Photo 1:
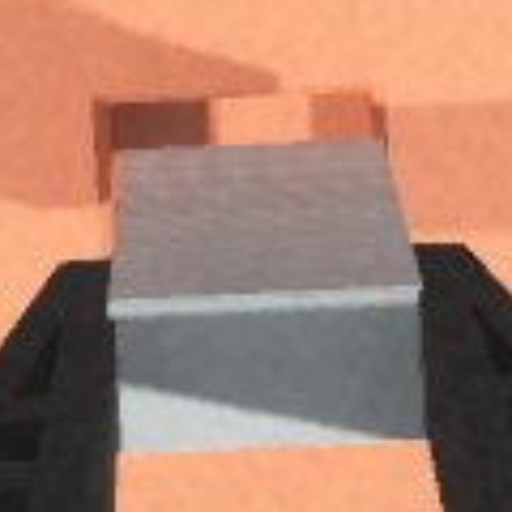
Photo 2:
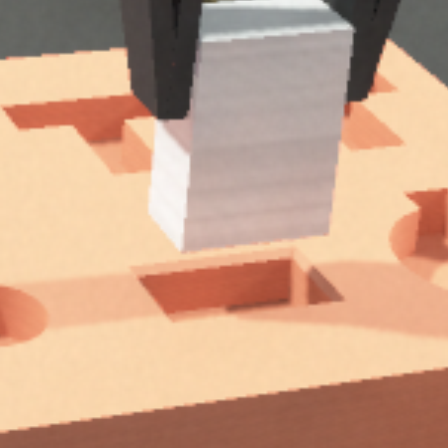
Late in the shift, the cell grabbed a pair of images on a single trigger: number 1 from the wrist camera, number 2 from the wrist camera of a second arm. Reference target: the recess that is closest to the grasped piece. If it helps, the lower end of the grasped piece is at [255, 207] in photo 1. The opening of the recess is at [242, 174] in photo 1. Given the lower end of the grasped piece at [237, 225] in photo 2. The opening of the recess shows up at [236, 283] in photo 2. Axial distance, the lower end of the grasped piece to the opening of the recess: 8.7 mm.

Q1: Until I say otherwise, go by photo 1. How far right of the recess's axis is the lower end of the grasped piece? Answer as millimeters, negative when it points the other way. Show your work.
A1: Leading end at [255, 207], recess at [242, 174]
Gap along the axis ≈ 8.7 mm
Pushed straight in, it lands at [252, 168]
Its miss has a component of 10.6 px right
Scale that way ≈ 11.99 px/mm
Offset = 10.6 / 11.99 = 0.9 mm
Answer: 0.9
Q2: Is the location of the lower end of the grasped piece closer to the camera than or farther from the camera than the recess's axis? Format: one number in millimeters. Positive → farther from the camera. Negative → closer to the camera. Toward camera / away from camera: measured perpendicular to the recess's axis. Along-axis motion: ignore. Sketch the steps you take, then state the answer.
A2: Photo 1: leading end at [255, 207], recess at [242, 174]
Photo 2: leading end at [237, 225], recess at [236, 283]
Let g be the gap along the axis, d the offset away from photo 1's camera, and s the offset to the right in photo 1
s ≈ 0.9 mm
In photo 1 it looks 2.6 mm out along the axis: 0.35 g + 0.94 d - 0.01 s = 2.6
In photo 2 it looks 7.2 mm out along the axis: 0.88 g + 0.42 d - 0.23 s = 7.2
Solving: g = 8.6 mm, d = -0.4 mm
Answer: -0.4
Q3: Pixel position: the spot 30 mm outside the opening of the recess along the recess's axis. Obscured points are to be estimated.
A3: [252, 330]
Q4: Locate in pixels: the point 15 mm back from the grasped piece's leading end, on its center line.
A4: [262, 285]
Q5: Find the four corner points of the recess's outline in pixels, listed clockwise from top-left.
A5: [104, 107], [373, 94], [379, 239], [113, 252]
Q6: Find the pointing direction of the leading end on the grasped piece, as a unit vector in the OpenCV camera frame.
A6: [0.01, -0.17, 0.99]
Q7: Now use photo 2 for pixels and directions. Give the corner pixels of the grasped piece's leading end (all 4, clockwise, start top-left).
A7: [148, 215], [291, 198], [328, 236], [181, 254]
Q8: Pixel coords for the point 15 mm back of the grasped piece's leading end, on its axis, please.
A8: [249, 119]
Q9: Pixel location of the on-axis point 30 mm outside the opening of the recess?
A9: [259, 70]
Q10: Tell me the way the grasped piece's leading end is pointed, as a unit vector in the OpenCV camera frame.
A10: [-0.05, 0.92, 0.38]
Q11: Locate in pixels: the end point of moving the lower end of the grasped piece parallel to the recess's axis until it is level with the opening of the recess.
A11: [231, 285]
